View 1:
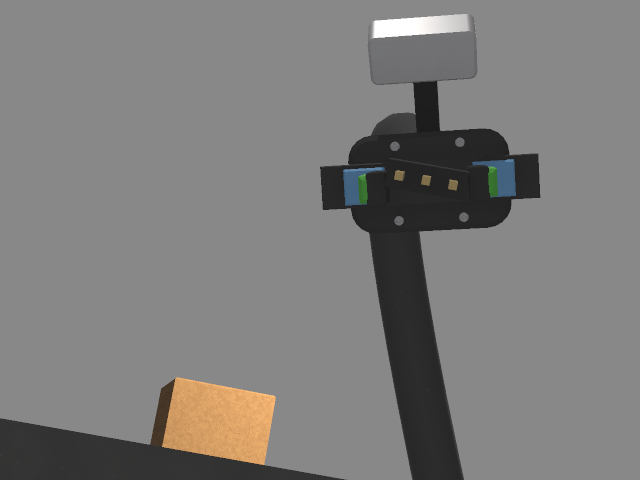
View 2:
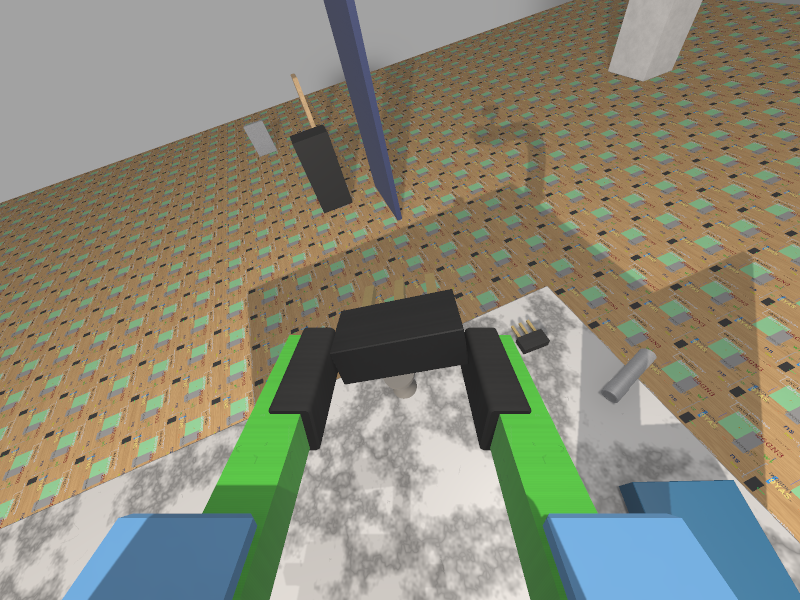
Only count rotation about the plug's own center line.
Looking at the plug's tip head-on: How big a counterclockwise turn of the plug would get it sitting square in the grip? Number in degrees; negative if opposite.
+13

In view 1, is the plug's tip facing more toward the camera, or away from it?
toward
